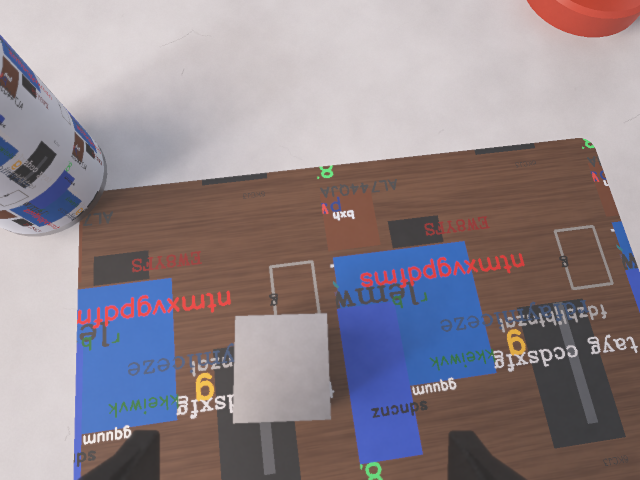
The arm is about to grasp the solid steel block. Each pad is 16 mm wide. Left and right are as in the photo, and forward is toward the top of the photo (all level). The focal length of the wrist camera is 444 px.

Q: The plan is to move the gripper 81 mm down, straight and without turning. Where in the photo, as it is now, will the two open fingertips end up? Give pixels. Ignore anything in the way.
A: (216, 430) and (393, 430)

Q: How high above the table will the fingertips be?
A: 33 mm

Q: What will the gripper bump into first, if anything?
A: Nothing
